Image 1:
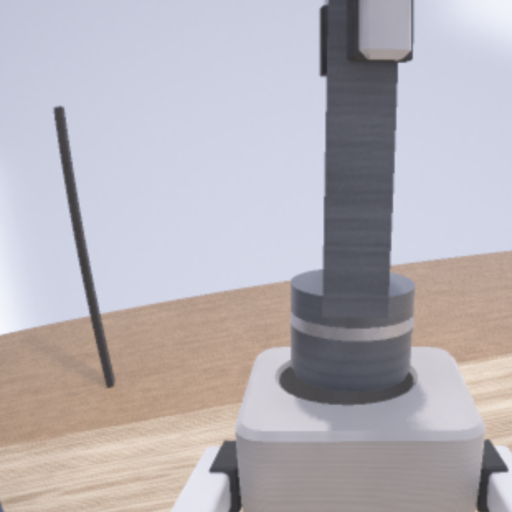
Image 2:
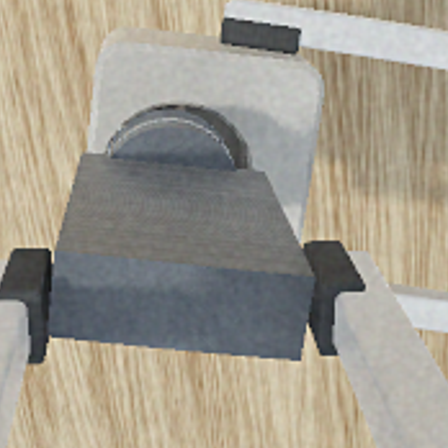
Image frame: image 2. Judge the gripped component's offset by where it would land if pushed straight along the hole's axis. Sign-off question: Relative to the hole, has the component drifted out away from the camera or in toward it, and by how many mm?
In toward the camera, 1.5 mm
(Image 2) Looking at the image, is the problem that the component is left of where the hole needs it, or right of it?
It's left of it.
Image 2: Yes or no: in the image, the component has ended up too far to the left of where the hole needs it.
Yes
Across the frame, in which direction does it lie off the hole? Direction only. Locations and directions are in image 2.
left
